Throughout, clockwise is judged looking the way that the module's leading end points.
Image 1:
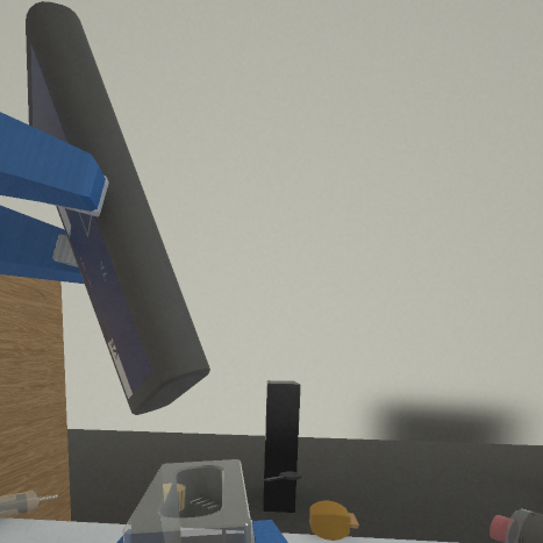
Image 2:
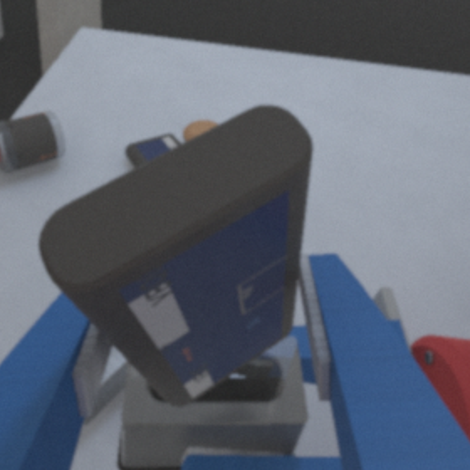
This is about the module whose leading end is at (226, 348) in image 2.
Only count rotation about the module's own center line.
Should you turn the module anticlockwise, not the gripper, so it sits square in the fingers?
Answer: no
